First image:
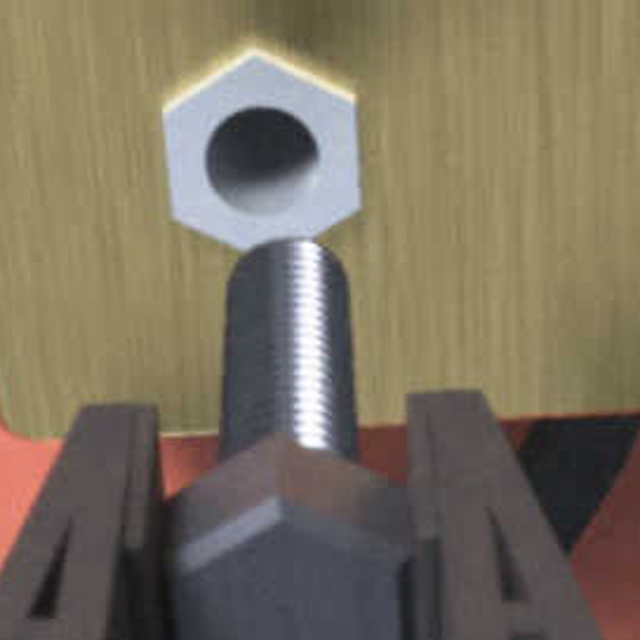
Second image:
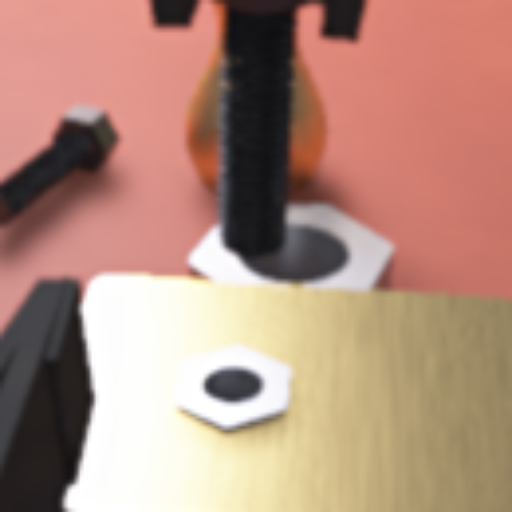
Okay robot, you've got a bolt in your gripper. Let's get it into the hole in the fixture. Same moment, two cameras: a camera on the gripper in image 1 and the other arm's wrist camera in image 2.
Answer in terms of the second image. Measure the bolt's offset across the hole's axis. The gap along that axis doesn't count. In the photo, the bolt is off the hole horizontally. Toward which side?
The right side

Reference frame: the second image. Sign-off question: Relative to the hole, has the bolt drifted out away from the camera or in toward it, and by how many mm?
In toward the camera, 0.9 mm
